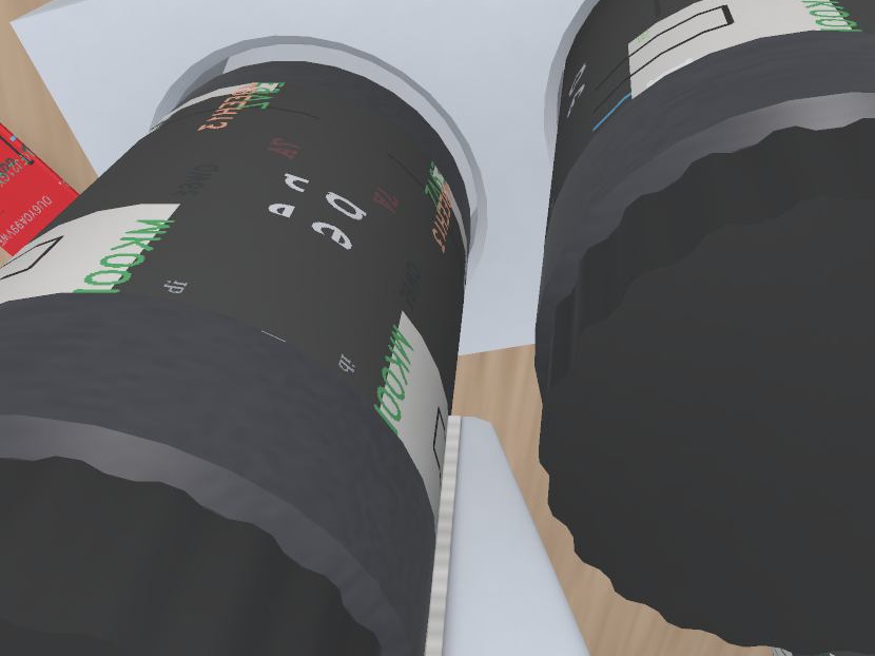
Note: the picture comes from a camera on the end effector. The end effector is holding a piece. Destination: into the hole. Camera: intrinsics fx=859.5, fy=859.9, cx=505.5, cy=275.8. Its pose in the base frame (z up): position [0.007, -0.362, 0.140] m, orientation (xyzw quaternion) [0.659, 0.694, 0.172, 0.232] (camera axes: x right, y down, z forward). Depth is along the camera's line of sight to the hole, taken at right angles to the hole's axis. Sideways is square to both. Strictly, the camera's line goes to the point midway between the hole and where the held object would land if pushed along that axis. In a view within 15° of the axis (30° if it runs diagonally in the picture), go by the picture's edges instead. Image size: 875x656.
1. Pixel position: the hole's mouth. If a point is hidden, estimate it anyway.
[315, 206]
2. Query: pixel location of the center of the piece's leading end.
[311, 216]
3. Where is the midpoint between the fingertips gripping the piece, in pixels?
[214, 422]
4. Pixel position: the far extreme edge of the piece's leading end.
[250, 321]
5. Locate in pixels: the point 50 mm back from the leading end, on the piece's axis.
[225, 393]
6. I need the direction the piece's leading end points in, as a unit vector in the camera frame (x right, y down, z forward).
[0.01, -0.49, 0.87]
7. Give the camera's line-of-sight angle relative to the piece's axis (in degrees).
29°
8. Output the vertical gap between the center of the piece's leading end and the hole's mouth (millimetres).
2.8 mm
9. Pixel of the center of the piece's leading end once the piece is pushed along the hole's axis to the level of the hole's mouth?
[316, 208]
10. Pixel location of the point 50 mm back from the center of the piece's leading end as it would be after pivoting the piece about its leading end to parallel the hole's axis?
[197, 411]
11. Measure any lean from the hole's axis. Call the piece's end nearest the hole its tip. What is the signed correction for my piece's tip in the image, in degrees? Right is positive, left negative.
2°
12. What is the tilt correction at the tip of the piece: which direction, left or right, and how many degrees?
Right, 2°
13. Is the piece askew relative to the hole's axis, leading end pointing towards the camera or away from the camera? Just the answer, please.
Away
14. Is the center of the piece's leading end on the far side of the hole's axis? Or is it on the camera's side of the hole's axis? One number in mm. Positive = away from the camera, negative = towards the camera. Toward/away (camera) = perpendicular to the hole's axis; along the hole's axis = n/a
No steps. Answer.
+0.3
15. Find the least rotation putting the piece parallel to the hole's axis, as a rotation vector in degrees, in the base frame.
[5, 4, 0]
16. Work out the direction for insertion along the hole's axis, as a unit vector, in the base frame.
[0.00, 0.00, -1.00]
